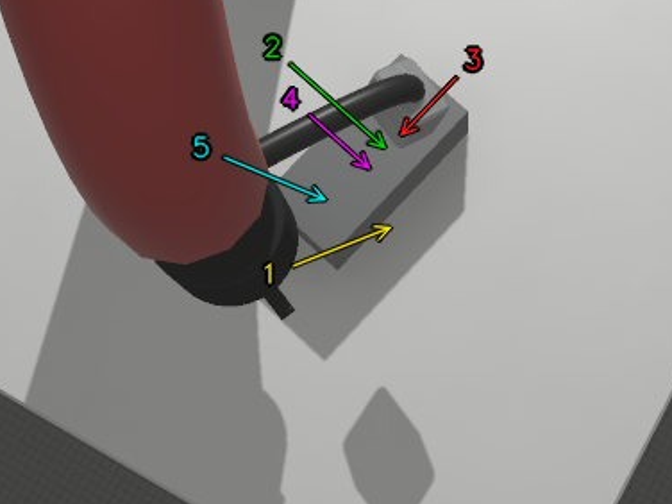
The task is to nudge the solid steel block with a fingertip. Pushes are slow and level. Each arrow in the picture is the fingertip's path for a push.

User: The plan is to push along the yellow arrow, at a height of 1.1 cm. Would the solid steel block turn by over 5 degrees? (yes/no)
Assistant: yes

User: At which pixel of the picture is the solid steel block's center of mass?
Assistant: (369, 162)

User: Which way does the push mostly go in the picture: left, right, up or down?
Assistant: right
